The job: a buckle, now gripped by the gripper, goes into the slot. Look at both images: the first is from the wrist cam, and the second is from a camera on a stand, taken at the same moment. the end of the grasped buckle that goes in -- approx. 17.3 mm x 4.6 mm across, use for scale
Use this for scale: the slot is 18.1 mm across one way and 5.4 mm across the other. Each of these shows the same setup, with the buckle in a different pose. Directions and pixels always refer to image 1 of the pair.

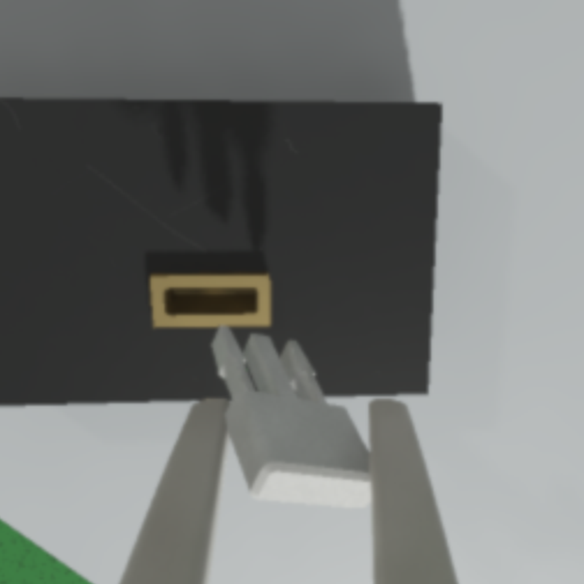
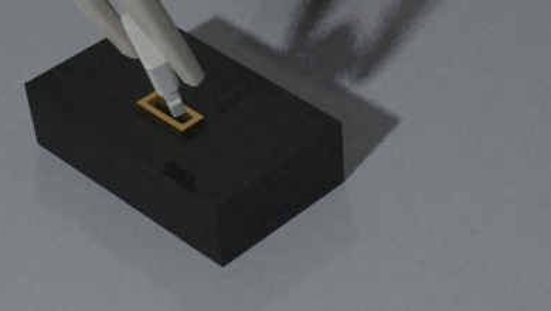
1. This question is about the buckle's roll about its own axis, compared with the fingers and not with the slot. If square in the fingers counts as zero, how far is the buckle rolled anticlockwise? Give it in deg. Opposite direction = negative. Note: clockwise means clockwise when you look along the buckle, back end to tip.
-28
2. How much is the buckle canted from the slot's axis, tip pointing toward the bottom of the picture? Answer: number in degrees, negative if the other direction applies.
-21
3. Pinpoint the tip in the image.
(255, 343)

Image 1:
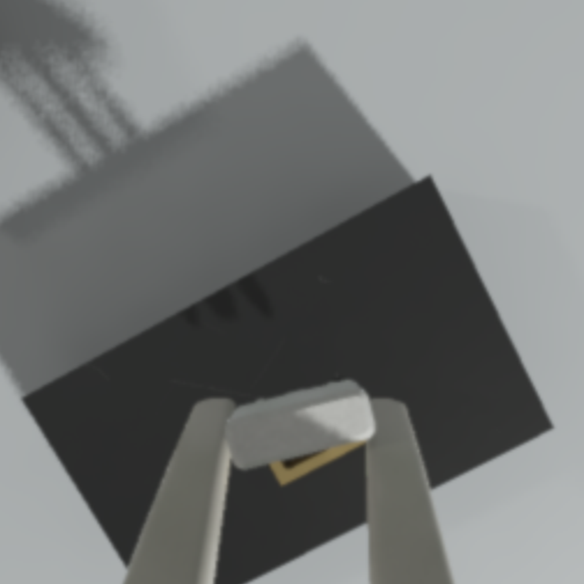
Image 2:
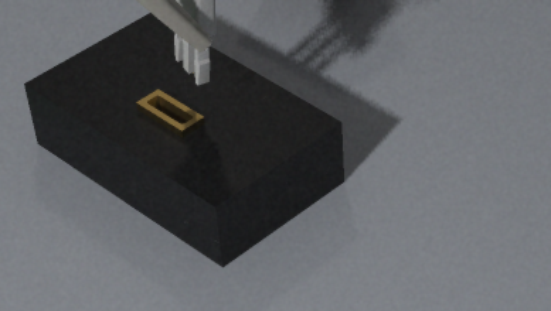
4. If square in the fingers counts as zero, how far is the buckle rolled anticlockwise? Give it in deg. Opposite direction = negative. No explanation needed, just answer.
14
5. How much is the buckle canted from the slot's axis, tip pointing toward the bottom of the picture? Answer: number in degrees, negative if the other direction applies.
4
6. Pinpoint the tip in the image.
(298, 403)

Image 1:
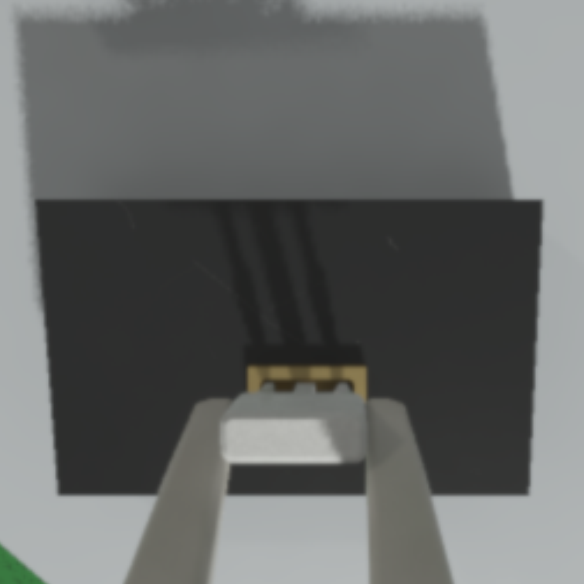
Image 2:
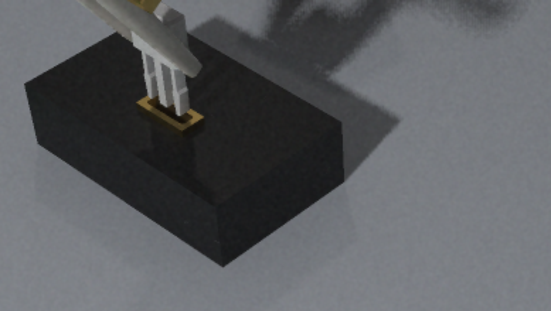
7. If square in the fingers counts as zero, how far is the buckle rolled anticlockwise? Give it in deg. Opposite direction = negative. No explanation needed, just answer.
0
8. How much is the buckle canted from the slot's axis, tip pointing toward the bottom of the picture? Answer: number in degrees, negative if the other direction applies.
0
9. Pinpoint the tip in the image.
(306, 395)
